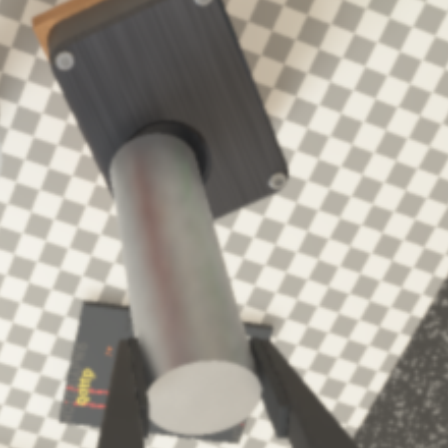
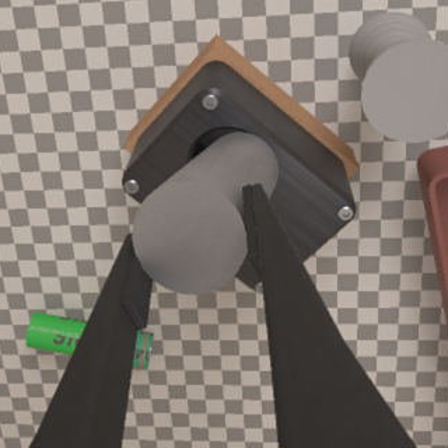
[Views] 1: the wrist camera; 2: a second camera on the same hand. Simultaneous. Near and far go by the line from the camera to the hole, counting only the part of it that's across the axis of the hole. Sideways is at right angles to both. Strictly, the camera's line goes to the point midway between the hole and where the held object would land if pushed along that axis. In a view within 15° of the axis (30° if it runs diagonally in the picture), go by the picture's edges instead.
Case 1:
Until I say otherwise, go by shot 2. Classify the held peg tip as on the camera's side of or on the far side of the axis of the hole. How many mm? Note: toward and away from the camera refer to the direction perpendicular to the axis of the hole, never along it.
Camera's side, 1 mm

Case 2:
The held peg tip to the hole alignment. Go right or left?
Left

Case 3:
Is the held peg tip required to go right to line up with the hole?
No

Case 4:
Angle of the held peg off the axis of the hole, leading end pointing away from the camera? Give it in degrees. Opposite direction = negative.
15
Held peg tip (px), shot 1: [153, 169]
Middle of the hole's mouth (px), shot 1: [165, 165]
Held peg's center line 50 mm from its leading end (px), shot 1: [176, 277]
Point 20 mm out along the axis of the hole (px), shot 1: [175, 186]
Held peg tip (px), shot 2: [240, 169]
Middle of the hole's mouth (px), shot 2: [227, 164]
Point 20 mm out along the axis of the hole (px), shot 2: [225, 189]
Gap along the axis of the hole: 7 mm
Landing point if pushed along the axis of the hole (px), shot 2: [240, 162]
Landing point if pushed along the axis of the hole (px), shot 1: [150, 162]
